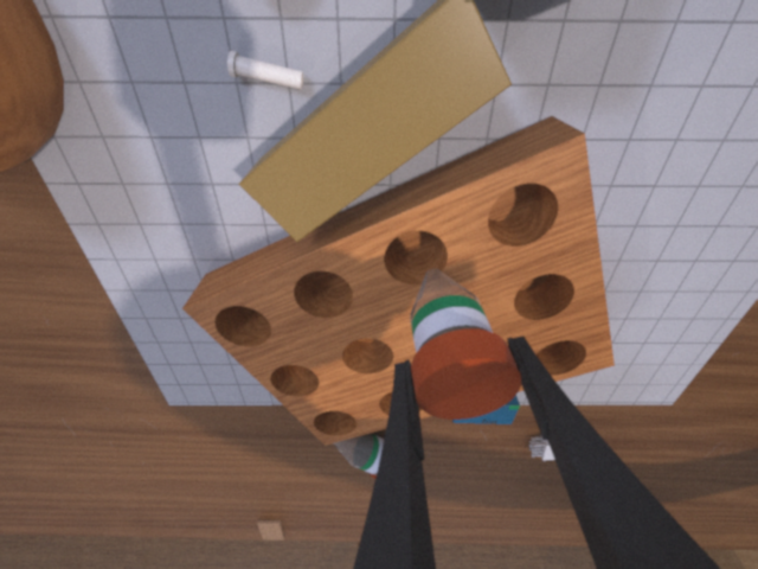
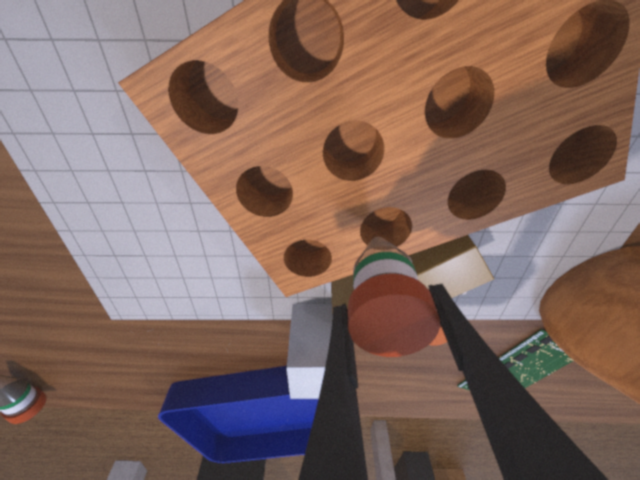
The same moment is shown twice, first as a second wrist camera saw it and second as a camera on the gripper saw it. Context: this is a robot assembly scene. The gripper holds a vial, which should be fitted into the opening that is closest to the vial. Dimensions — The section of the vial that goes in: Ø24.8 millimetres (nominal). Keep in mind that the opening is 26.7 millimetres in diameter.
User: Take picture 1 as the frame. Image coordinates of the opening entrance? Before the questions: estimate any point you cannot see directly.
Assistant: (415, 258)

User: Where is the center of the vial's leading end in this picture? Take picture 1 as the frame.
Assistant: (433, 274)

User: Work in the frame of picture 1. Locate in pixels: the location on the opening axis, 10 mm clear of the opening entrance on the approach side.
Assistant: (417, 272)

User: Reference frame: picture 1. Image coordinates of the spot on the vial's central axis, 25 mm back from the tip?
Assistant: (447, 320)

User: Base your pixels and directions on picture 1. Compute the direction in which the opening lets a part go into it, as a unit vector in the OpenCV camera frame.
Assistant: [-0.01, -0.59, 0.81]

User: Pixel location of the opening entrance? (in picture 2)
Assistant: (385, 229)

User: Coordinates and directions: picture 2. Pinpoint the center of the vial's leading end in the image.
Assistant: (377, 242)

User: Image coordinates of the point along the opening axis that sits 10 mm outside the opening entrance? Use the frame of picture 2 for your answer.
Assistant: (389, 241)

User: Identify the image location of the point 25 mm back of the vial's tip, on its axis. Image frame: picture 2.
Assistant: (383, 275)

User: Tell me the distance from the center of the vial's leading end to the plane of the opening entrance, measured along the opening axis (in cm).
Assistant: 1.11

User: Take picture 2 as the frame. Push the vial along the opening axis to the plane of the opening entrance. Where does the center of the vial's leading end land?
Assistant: (374, 229)

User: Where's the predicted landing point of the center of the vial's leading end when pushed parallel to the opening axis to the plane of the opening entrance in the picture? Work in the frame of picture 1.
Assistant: (429, 259)

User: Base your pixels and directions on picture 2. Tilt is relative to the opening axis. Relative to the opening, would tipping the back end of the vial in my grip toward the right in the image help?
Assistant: Yes

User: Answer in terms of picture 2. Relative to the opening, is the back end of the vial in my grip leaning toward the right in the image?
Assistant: No

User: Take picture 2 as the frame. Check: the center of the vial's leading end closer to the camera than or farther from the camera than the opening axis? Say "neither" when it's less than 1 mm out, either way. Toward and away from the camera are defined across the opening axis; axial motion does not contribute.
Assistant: Closer

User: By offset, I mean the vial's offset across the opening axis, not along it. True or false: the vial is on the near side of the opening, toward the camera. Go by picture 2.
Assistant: True

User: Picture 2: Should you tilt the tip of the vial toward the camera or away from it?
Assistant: toward

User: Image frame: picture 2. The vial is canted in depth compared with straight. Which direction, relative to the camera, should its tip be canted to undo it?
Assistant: Toward the camera

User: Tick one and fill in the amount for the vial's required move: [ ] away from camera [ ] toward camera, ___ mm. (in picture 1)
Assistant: Toward camera, 1.8 mm
